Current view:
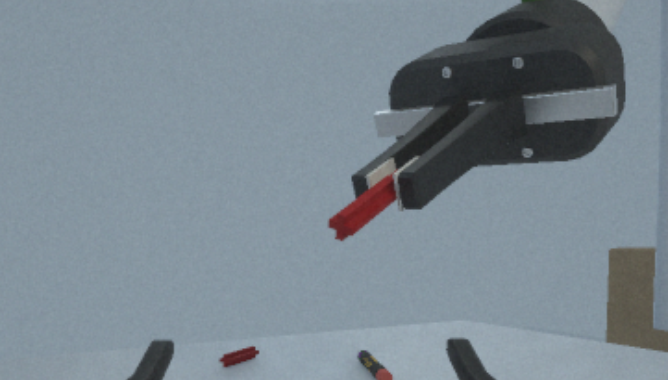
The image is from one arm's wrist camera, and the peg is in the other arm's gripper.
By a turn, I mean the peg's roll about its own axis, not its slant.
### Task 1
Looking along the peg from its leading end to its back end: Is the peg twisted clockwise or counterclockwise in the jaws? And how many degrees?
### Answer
21° clockwise
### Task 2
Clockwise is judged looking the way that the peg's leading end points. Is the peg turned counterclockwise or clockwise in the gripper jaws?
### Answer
Counterclockwise
